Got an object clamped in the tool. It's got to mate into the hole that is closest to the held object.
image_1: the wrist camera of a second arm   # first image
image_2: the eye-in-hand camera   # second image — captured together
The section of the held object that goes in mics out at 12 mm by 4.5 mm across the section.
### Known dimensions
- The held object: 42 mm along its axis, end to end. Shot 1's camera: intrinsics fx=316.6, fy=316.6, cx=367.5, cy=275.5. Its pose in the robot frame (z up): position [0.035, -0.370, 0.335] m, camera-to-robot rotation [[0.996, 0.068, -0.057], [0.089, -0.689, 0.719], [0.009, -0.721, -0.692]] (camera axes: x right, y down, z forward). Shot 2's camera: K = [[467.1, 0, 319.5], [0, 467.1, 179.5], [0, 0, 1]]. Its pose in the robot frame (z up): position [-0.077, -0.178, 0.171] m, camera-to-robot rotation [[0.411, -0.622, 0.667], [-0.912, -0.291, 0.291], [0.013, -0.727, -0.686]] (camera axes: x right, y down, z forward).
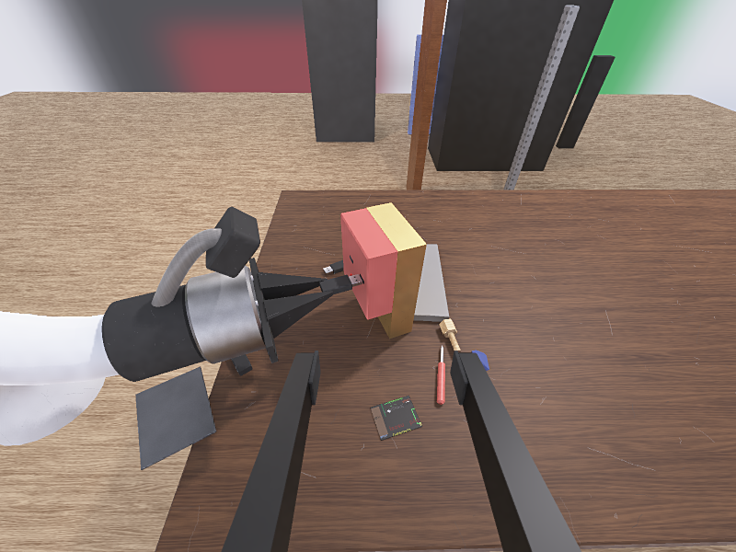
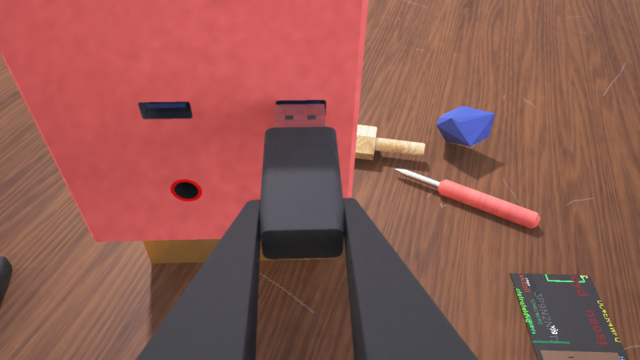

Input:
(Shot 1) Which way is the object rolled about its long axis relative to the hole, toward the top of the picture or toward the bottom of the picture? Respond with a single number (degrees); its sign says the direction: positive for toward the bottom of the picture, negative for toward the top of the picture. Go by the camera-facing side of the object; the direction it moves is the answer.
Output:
0
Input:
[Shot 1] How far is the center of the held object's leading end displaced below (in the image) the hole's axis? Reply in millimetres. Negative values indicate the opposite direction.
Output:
-0.3
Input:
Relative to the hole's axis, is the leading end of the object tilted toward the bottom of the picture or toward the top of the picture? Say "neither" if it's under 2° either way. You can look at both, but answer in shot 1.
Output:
neither
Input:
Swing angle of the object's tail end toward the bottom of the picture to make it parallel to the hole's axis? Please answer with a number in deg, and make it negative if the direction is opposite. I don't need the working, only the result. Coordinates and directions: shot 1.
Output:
0
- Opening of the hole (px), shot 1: x=361, y=278
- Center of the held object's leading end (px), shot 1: x=360, y=278
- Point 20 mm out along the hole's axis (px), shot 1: x=343, y=283
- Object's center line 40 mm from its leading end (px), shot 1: x=323, y=288
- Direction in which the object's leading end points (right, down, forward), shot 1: [0.93, -0.25, 0.27]
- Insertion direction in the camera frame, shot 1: [0.93, -0.25, 0.27]
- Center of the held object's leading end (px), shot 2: x=300, y=111
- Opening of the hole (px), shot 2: x=301, y=108
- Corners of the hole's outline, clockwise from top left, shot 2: x=275, y=100, x=326, y=99, x=325, y=116, x=276, y=117
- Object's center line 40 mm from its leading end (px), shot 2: x=302, y=235
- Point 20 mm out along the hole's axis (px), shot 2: x=302, y=161
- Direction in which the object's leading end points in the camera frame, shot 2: [-0.04, -0.69, 0.73]
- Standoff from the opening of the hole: 1.2 mm
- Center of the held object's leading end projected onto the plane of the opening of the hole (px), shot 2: x=300, y=108
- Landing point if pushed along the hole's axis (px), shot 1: x=361, y=278
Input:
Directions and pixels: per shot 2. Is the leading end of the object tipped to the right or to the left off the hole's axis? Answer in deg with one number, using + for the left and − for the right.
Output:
0
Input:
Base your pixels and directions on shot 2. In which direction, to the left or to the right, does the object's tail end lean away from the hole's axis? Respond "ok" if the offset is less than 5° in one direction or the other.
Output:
ok
